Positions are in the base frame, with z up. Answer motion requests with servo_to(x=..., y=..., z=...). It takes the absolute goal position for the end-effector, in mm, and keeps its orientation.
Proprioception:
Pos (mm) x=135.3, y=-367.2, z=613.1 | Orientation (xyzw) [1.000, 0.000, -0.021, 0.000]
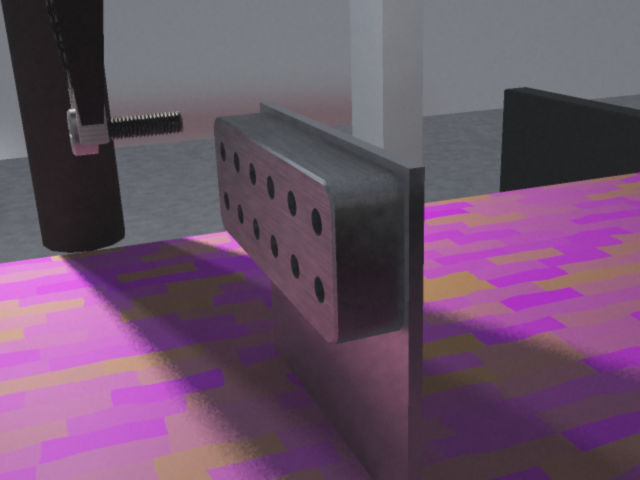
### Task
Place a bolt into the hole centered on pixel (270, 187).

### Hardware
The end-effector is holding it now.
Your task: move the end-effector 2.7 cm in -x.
servo_to(x=108.3, y=-367.2, z=613.1)
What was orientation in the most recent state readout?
[1.000, 0.000, -0.021, 0.000]
